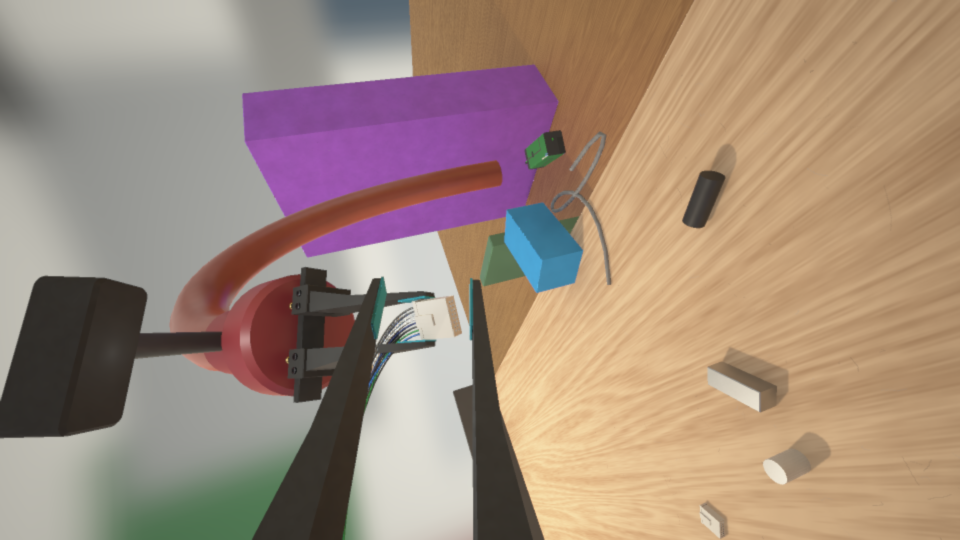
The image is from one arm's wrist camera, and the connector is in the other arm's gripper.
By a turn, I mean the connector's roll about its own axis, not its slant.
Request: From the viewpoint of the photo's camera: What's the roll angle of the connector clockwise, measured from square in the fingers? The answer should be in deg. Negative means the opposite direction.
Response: -18

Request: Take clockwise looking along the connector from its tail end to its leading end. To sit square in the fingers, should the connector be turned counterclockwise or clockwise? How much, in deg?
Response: Counterclockwise, 18°

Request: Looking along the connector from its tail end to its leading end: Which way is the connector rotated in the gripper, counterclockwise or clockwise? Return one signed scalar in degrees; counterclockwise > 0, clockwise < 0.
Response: -18

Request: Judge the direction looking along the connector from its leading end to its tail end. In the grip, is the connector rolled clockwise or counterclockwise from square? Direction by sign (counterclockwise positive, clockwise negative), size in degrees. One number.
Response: 18
